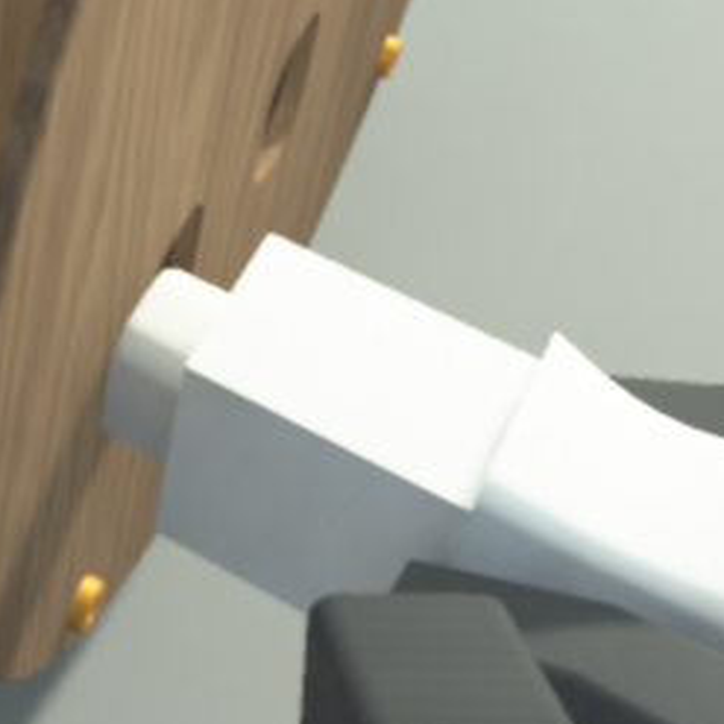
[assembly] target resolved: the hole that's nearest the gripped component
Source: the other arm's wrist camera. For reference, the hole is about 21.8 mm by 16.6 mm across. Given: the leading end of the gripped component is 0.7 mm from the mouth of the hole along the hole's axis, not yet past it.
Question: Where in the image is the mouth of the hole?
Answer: (167, 298)
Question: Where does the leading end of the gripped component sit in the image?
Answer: (135, 349)
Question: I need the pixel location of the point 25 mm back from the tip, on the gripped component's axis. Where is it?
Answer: (357, 463)
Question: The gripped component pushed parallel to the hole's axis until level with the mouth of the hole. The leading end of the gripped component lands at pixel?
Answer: (129, 346)
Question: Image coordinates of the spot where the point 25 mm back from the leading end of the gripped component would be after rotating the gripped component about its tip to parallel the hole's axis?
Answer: (364, 448)
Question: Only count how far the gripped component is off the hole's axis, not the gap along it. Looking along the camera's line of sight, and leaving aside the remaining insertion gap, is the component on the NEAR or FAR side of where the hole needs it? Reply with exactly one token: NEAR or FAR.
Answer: NEAR
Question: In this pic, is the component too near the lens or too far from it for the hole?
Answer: Too near
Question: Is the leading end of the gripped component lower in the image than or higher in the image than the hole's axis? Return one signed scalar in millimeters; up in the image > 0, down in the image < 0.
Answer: -6.4
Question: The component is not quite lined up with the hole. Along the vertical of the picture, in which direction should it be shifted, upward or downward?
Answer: Upward
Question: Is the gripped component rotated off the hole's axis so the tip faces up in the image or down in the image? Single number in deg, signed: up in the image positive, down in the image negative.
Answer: 4
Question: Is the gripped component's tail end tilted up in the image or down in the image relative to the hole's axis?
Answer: Down
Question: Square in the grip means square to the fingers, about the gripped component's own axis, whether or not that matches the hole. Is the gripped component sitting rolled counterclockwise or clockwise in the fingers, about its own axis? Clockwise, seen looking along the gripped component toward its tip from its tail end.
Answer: Counterclockwise
